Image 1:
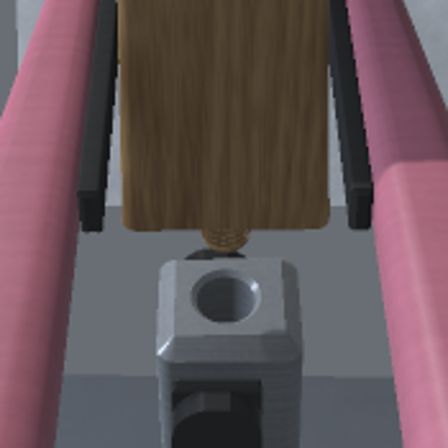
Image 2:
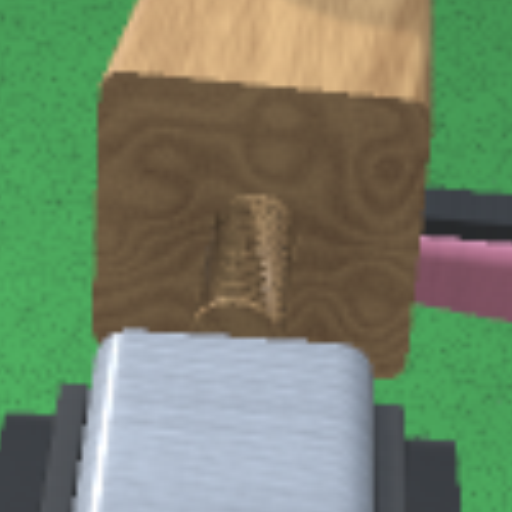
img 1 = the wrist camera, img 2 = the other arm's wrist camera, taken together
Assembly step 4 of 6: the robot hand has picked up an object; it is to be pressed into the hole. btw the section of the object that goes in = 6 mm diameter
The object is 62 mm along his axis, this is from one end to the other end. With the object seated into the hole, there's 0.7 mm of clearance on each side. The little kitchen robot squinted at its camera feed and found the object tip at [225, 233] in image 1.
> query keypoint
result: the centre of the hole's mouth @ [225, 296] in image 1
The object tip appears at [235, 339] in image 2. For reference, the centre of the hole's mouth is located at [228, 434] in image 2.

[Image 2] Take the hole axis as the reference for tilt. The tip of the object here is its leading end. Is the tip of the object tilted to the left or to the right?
The tip is tilted to the left.

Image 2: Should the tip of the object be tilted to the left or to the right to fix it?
The tip should be tilted to the right.

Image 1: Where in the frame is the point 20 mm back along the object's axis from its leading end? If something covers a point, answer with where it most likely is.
[224, 112]

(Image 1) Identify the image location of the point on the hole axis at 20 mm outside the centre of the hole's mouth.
[224, 175]

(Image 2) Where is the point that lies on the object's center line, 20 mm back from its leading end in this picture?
[265, 183]

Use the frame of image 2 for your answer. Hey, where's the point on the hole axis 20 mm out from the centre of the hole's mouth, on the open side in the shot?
[239, 260]

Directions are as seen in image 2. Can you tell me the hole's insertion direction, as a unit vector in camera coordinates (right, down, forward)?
[-0.05, 0.54, -0.84]

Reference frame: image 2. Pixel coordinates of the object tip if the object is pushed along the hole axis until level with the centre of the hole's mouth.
[228, 436]

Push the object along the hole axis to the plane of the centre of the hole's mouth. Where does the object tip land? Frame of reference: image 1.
[226, 296]

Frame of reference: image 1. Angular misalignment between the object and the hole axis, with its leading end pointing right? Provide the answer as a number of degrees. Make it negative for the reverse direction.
0
